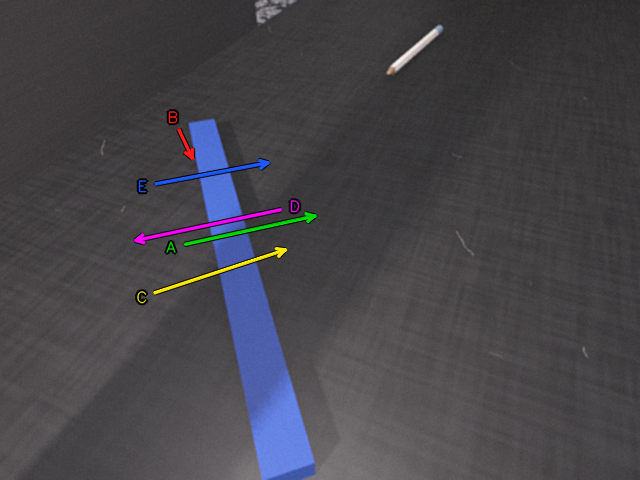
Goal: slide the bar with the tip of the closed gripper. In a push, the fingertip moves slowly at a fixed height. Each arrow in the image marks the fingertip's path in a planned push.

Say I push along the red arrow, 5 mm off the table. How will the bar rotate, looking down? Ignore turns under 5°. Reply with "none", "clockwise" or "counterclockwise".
none
